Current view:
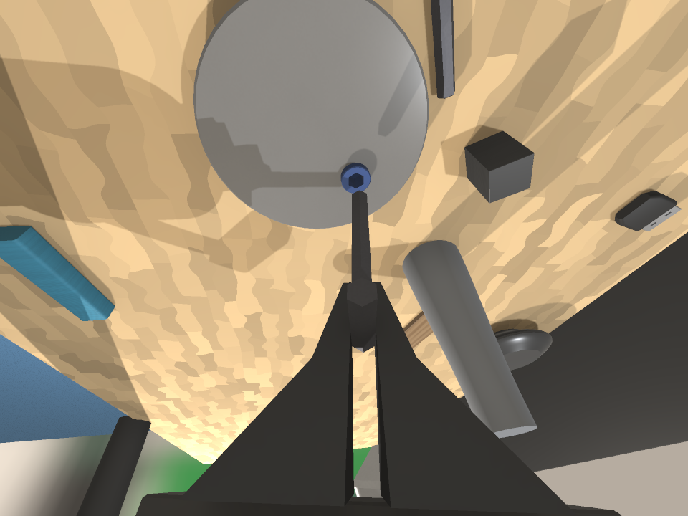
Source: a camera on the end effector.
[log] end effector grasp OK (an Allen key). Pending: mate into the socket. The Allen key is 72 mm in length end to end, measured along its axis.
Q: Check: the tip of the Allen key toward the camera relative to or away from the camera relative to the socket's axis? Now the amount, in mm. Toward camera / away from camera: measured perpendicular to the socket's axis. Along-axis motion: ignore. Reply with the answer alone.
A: away, 2.6 mm
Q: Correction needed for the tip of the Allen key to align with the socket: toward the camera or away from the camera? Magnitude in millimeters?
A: toward, 2.6 mm
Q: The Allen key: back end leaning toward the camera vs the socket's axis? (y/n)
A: no
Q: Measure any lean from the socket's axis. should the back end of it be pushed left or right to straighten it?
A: right
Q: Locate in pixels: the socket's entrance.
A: x=356, y=180
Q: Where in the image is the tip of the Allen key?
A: x=359, y=196
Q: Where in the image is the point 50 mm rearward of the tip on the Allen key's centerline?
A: x=361, y=285
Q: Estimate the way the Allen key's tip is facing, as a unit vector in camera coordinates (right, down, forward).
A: [0.02, -0.76, 0.64]
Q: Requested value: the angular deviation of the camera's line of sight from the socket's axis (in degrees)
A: 30°
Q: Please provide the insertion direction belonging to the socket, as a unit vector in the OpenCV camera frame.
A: [-0.10, -0.71, 0.70]
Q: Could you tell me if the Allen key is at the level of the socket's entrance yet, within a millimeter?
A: no
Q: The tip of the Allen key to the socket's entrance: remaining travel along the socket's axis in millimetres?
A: 10.0 mm
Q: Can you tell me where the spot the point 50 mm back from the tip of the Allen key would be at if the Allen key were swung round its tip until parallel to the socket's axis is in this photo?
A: x=380, y=278
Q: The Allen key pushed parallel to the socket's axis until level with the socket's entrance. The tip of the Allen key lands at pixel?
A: x=356, y=185
